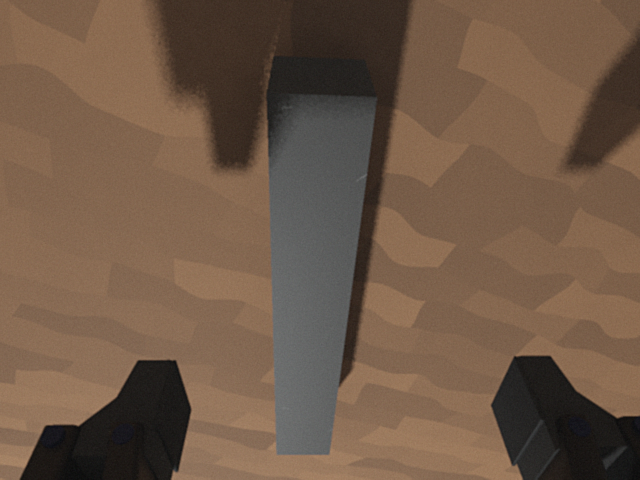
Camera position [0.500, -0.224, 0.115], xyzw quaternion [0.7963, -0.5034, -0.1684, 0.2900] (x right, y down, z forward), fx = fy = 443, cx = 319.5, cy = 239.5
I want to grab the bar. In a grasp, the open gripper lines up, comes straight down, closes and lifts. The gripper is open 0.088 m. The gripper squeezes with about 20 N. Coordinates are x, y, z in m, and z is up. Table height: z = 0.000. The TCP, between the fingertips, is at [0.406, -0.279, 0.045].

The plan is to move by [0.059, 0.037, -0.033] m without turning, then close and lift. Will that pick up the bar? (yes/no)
yes
